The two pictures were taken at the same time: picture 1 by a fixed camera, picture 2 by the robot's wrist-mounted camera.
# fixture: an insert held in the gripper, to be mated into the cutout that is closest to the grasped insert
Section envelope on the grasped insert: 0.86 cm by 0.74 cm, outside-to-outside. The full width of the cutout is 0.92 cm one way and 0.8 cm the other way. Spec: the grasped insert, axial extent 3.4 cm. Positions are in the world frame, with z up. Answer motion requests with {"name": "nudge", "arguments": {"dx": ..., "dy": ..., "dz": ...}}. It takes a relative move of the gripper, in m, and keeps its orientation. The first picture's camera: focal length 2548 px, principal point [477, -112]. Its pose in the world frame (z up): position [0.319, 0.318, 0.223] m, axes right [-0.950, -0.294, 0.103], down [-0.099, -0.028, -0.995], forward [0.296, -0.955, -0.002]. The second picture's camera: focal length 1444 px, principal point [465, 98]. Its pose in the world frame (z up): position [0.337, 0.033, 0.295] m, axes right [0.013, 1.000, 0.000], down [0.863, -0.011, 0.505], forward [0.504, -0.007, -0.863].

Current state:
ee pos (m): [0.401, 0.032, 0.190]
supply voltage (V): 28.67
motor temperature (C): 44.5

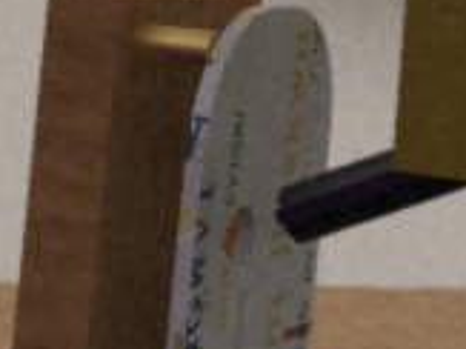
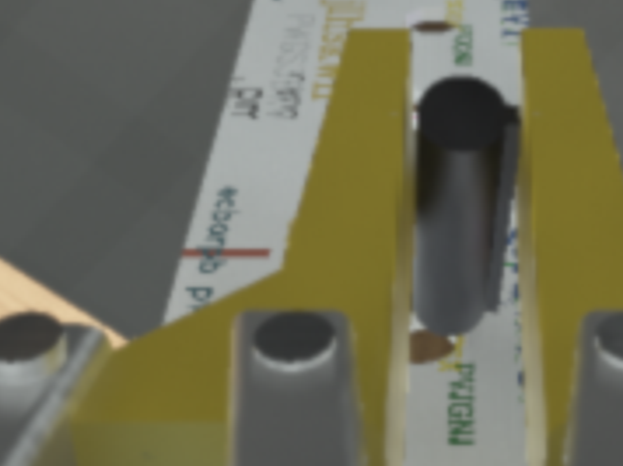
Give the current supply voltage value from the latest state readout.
28.67 V
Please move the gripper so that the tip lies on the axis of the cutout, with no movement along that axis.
{"name": "nudge", "arguments": {"dx": 0.000, "dy": -0.003, "dz": -0.004}}
